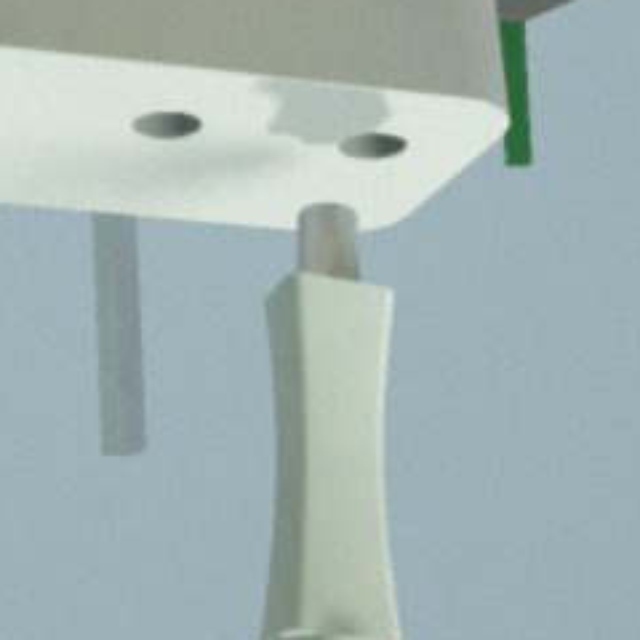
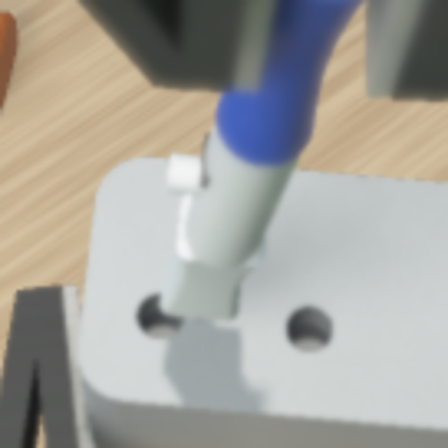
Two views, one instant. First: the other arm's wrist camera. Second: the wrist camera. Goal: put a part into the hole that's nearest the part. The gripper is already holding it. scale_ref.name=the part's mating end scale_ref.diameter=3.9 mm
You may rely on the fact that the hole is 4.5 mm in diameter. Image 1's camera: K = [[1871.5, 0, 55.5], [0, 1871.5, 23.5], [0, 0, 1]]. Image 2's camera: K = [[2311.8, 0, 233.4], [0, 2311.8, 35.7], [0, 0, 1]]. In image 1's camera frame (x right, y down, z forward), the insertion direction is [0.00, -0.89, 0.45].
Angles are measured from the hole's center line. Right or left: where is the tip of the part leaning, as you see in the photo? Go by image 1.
right
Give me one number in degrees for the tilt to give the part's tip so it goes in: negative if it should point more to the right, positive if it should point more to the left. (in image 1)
+3.2°
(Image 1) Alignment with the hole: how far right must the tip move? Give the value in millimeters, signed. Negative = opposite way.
3
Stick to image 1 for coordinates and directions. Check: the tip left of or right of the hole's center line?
Left
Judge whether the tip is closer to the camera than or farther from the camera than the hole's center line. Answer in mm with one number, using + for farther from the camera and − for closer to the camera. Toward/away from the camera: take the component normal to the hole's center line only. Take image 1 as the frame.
-1
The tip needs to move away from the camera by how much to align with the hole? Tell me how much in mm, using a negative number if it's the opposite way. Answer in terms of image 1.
1
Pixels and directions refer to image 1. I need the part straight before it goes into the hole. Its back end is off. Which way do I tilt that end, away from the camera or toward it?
Away from the camera.
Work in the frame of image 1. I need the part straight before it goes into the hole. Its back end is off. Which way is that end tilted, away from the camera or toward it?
Toward the camera.
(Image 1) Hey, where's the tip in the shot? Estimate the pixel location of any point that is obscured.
(327, 215)
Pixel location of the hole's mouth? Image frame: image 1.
(372, 147)
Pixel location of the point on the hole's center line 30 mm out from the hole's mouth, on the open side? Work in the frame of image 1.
(411, 622)
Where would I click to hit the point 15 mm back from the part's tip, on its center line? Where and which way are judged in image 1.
(328, 440)
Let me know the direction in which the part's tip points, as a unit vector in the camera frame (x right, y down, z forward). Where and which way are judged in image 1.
[0.07, -0.84, 0.54]
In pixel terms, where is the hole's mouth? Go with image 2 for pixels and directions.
(160, 315)
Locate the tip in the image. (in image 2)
(196, 301)
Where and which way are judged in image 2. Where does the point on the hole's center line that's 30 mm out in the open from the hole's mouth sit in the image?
(151, 206)
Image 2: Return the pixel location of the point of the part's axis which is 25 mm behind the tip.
(220, 236)
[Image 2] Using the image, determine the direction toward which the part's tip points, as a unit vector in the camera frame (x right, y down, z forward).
[-0.10, 0.32, 0.94]
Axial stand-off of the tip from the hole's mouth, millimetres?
5 mm
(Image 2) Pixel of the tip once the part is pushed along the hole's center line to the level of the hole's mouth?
(196, 317)
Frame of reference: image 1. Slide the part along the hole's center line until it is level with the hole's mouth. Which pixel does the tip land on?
(322, 143)
